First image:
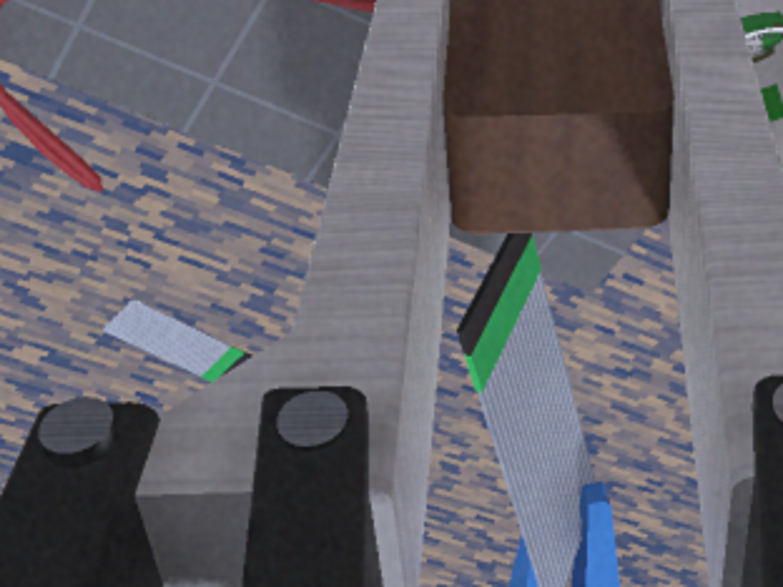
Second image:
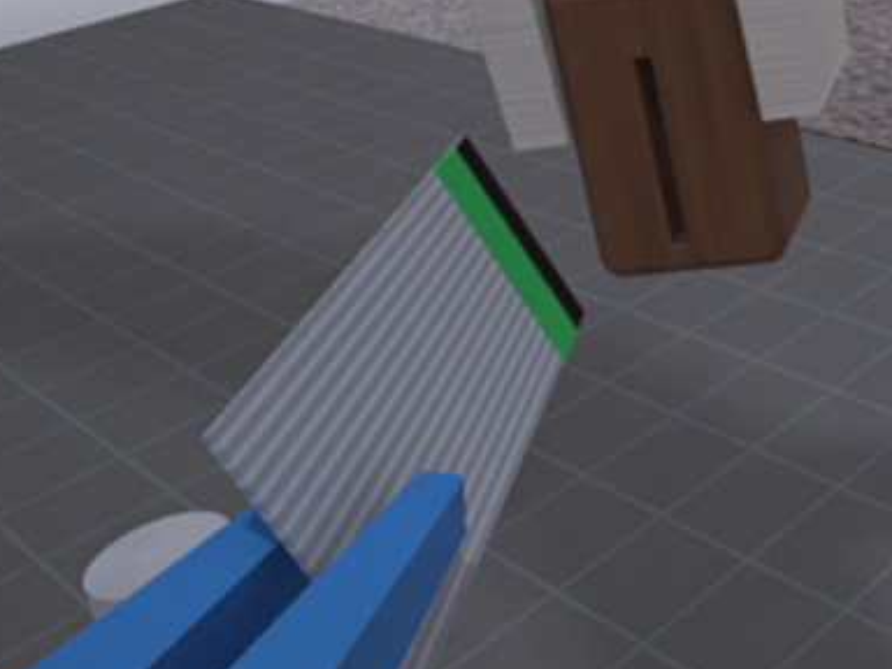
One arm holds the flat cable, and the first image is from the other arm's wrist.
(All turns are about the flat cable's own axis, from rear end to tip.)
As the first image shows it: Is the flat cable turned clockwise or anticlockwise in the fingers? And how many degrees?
Clockwise, 32°
